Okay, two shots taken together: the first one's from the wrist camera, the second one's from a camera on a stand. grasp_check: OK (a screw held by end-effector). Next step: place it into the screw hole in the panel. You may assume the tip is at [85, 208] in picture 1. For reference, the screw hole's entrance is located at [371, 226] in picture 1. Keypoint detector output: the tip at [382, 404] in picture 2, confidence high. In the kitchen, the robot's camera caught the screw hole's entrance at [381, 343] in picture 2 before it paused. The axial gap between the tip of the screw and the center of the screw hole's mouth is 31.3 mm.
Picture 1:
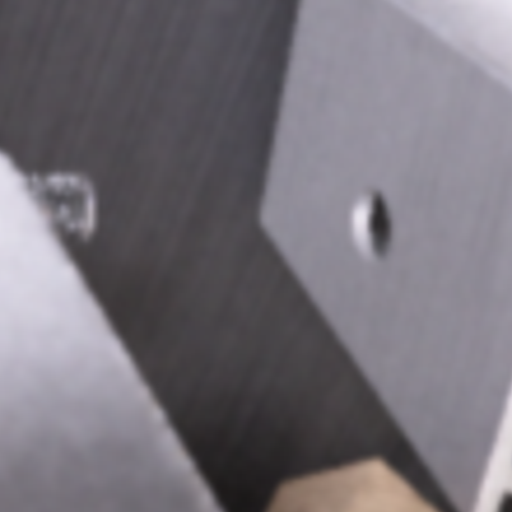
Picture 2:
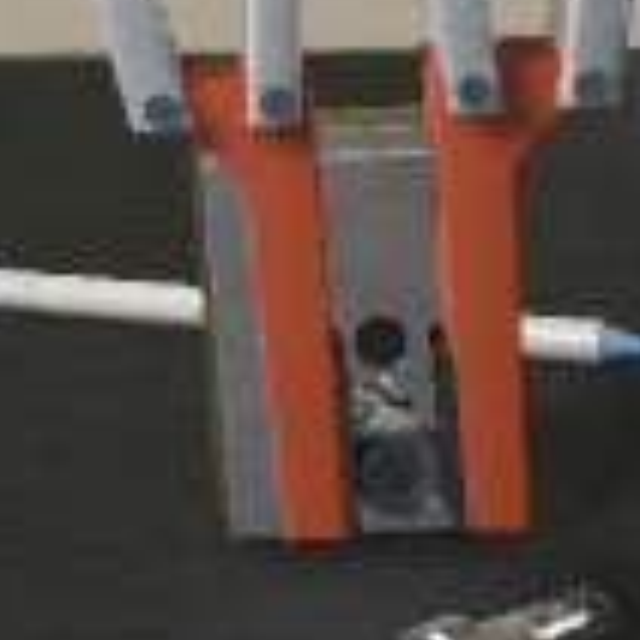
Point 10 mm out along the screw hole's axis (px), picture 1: [278, 225]
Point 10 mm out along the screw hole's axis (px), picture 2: [385, 362]
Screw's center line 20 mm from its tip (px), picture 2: [393, 446]
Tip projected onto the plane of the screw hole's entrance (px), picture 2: [369, 344]
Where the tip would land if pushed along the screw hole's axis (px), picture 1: [374, 213]
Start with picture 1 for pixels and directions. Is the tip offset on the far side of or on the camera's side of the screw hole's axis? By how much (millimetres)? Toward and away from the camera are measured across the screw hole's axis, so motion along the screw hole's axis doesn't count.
0.8 mm to the camera's side
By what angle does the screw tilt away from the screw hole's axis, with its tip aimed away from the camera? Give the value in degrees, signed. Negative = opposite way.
0
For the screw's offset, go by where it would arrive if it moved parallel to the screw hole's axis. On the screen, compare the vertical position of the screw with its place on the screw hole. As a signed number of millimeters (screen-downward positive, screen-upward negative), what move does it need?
+1.5 mm
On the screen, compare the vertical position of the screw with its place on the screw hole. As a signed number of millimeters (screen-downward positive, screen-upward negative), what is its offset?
-1.5 mm
